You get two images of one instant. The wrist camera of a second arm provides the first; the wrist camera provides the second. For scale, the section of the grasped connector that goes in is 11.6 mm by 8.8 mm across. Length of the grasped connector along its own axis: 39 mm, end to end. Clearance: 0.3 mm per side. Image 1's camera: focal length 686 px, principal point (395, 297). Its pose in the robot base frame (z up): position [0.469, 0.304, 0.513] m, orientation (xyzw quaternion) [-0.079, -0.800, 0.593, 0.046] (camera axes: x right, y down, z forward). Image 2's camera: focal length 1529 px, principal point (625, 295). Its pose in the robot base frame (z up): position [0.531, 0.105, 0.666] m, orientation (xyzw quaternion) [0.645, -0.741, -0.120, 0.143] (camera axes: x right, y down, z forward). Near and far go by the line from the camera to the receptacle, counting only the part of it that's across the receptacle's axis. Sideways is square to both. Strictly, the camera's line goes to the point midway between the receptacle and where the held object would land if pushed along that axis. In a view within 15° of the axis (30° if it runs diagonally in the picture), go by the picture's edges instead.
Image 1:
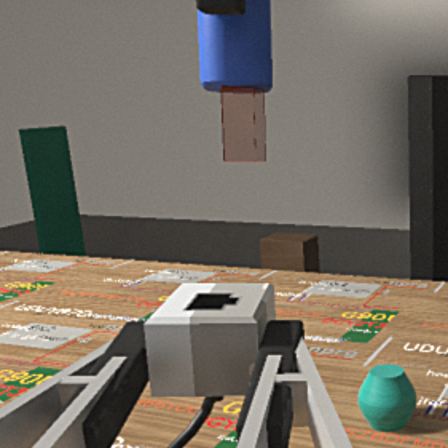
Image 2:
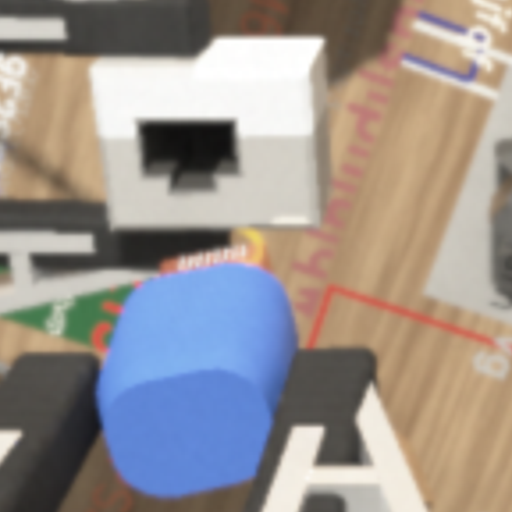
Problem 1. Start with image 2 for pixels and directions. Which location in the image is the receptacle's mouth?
(188, 148)
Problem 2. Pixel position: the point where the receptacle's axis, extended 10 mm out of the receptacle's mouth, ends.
(173, 172)
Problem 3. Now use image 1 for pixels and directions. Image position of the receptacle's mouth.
(209, 301)
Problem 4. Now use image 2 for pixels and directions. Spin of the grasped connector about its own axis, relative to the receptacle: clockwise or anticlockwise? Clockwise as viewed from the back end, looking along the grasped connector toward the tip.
Anticlockwise
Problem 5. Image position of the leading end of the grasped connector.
(221, 276)
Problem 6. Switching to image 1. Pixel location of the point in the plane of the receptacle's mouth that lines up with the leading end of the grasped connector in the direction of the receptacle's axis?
(247, 290)
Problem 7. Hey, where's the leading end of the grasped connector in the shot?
(240, 161)
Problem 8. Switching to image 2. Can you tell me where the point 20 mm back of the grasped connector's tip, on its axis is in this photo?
(207, 349)
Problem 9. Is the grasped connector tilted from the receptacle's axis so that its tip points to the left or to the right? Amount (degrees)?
Left, 5°
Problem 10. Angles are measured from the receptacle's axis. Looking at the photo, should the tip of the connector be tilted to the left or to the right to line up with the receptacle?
To the right.
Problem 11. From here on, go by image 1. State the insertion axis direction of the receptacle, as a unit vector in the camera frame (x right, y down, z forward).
[-0.01, 0.96, 0.28]
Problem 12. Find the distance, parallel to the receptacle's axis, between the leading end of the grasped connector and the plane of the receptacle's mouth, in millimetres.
28.6 mm
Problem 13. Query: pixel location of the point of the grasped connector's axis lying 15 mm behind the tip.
(237, 89)
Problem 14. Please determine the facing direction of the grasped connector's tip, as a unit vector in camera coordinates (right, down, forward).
[-0.01, 0.98, 0.18]
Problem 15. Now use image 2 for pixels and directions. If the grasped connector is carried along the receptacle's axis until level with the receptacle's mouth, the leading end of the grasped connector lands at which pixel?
(260, 195)
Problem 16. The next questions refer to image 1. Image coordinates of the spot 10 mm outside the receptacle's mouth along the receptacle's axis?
(206, 255)
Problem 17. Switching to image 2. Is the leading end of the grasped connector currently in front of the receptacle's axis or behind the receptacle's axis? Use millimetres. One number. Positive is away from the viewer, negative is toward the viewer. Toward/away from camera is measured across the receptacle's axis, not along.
1.0
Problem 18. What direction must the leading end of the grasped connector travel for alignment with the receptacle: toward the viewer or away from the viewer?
Toward
